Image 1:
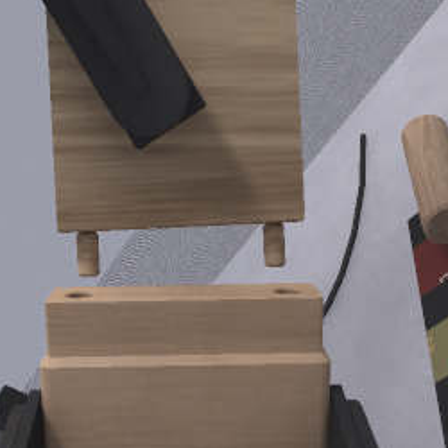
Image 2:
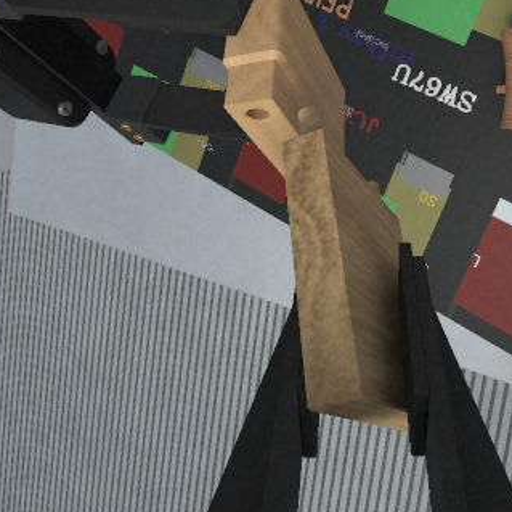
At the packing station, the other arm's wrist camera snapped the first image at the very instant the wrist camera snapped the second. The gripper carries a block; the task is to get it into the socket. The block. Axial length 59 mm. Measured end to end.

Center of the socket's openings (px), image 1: (183, 292)
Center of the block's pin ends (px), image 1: (183, 271)
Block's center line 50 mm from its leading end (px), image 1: (171, 30)
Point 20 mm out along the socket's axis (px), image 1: (181, 185)
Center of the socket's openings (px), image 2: (288, 155)
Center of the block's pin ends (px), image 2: (342, 151)
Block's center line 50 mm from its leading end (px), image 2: (379, 369)
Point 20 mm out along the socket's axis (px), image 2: (284, 232)
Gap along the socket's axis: 0.9 mm
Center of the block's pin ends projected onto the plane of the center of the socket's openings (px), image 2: (342, 148)
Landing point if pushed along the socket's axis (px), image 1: (183, 275)
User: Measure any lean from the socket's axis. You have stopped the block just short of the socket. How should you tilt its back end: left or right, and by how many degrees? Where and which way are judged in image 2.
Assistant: Left, 8°
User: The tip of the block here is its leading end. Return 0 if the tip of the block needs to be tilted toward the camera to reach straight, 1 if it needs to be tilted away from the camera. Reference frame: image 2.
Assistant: 0
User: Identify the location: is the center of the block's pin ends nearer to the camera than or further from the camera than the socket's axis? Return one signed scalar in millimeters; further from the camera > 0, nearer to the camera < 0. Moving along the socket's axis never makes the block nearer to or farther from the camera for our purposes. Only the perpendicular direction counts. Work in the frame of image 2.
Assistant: -4.6
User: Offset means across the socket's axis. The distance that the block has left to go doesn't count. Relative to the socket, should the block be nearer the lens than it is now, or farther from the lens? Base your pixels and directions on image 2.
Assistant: Farther
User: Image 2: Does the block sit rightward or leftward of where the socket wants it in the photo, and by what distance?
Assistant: Rightward, 13.0 mm
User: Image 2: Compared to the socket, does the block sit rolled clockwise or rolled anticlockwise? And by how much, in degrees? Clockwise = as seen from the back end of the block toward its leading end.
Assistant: Anticlockwise, 6 degrees
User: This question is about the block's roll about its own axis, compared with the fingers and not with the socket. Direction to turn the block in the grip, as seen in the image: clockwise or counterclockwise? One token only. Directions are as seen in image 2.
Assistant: clockwise
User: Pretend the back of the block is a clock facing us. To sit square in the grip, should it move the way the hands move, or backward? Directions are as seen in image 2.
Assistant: It should move the way the hands move, 21°.
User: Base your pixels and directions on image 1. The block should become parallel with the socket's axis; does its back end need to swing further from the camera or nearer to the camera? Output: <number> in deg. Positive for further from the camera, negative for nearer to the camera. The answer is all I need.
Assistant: -9
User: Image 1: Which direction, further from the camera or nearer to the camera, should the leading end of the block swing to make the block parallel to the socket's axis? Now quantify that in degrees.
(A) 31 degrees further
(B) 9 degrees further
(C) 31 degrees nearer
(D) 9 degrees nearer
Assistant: B
